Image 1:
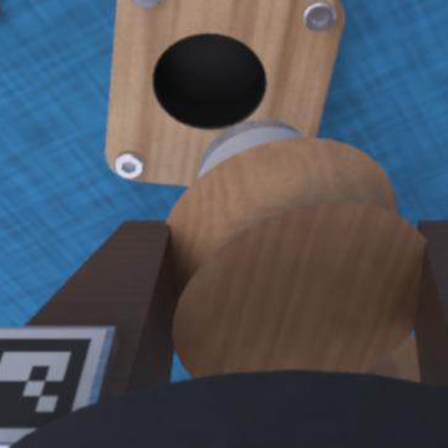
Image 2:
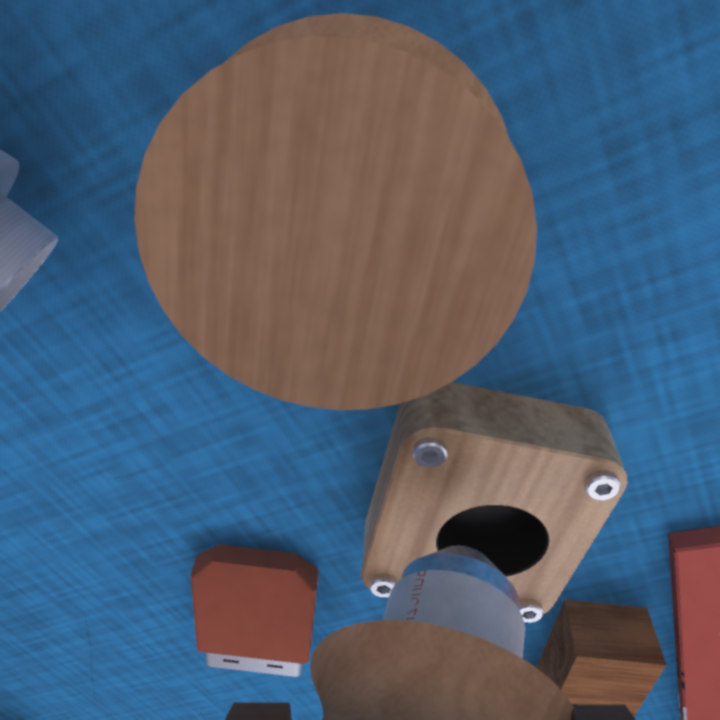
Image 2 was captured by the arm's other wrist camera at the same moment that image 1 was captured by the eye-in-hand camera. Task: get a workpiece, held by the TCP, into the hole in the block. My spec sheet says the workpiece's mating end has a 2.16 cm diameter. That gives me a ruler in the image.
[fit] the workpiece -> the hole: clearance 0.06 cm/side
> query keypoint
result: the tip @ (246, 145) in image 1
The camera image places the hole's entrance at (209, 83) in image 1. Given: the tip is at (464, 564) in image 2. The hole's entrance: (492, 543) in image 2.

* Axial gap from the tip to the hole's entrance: 12 mm
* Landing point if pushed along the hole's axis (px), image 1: (246, 112)
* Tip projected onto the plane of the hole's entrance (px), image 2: (460, 516)
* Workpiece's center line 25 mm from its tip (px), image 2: (440, 691)
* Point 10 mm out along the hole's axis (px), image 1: (208, 110)
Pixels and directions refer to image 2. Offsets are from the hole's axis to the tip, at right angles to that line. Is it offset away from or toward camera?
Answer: Toward
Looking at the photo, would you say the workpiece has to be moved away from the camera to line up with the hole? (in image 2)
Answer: Yes
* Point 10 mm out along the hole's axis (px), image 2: (497, 584)
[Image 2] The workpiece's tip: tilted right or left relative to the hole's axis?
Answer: Right
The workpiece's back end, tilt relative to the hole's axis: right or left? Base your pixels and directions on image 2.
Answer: Left
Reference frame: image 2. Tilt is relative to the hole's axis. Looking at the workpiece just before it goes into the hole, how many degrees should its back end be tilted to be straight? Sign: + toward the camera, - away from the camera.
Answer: -2°
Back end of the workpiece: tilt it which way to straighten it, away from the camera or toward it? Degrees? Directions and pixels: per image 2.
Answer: Away from the camera, 2°
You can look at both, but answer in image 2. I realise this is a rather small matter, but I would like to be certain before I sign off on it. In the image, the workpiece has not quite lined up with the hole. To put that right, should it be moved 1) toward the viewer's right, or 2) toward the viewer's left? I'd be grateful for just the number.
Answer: 1
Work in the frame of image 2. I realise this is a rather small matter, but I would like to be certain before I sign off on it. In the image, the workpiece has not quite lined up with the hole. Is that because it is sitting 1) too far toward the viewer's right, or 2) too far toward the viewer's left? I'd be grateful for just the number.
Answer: 2
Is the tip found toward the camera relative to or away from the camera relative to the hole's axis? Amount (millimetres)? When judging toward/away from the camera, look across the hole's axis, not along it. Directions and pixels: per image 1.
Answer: Away, 7 mm
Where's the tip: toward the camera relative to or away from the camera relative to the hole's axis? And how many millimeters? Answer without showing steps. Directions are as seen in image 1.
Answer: Away, 7 mm
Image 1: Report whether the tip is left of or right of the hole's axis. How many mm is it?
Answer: Right, 8 mm
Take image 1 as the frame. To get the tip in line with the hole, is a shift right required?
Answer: No
